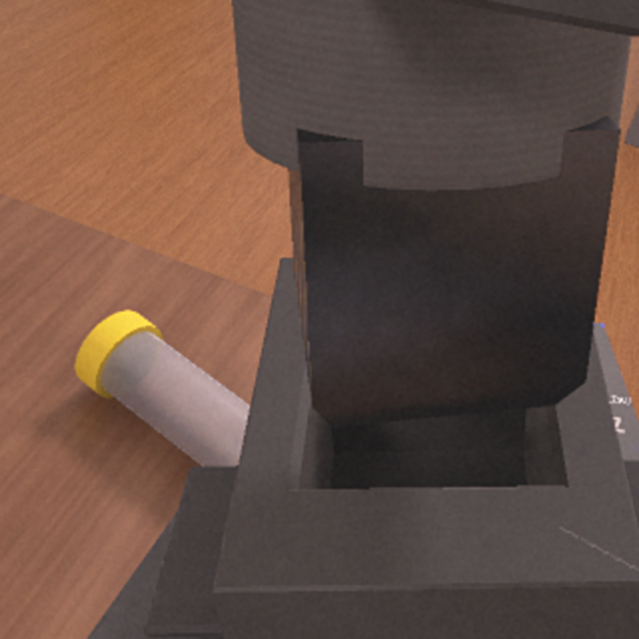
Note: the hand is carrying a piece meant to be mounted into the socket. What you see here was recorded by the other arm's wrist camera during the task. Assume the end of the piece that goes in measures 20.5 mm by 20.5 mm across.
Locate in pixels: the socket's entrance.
x=427, y=391
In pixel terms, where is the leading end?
x=426, y=353
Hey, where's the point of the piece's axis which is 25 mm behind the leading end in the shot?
x=434, y=58
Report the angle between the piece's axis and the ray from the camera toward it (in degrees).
55.9 degrees
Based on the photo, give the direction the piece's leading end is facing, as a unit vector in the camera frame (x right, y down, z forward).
[-0.03, 0.85, 0.52]
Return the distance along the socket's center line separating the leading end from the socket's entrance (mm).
9.5 mm
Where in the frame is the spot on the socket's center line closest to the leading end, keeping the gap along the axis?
x=426, y=313
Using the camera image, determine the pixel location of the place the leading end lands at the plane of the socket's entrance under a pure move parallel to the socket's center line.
x=427, y=432
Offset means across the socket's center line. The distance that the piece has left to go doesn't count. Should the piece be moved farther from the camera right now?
Yes
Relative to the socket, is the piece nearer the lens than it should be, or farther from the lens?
Nearer
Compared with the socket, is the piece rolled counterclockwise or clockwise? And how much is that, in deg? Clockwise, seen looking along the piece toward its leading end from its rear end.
Counterclockwise, 10.3 degrees
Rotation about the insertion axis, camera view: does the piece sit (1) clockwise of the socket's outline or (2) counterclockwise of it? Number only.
2
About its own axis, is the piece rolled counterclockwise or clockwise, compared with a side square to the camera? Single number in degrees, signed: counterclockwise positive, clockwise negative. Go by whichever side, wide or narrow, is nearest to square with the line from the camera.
11.5
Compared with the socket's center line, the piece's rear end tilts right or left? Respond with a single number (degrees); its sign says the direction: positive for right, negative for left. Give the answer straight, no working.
2.0
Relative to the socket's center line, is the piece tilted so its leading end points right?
No
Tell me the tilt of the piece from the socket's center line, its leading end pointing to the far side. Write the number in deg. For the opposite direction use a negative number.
-7.0
